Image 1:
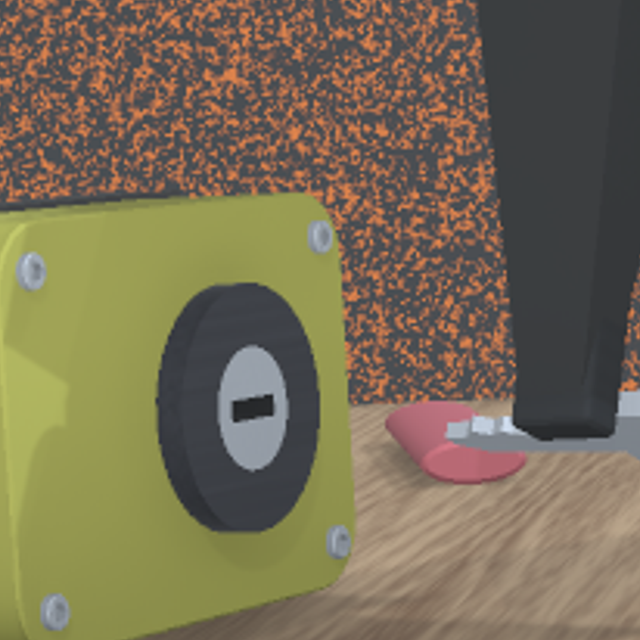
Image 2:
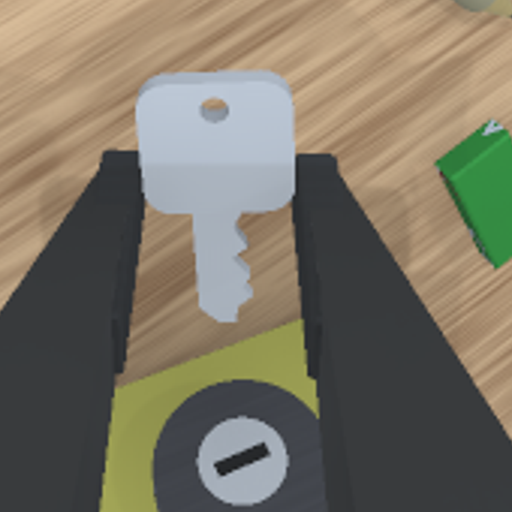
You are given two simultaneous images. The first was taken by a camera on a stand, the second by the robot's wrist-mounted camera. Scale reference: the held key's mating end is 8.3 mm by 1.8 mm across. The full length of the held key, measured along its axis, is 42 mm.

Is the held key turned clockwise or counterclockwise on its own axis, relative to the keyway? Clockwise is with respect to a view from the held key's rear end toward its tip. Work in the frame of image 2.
clockwise

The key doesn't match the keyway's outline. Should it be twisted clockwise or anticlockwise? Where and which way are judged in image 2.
anticlockwise

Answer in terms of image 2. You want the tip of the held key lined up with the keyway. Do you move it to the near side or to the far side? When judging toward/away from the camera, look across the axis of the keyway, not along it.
near side

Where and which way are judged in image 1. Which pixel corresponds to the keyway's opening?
x=253, y=408

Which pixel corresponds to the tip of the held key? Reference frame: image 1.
x=452, y=433

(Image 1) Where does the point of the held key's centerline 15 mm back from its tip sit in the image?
x=570, y=433

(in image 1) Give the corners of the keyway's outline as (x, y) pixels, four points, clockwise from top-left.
x=230, y=401, x=273, y=393, x=274, y=415, x=232, y=423

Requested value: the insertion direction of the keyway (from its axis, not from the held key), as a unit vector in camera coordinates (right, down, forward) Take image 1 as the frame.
[-0.84, -0.02, 0.54]

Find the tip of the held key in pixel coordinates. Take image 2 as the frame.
x=227, y=317

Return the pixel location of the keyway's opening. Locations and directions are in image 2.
x=242, y=459

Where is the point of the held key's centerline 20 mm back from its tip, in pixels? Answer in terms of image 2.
x=221, y=210

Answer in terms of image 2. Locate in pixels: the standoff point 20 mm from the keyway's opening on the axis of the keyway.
x=237, y=365

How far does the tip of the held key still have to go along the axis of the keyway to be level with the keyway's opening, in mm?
26.5 mm

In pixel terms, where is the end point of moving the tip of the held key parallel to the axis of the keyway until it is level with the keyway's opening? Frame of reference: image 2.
x=235, y=442

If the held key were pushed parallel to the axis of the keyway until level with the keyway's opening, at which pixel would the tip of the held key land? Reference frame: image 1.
x=254, y=434

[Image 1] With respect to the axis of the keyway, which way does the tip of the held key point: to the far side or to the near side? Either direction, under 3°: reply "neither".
neither
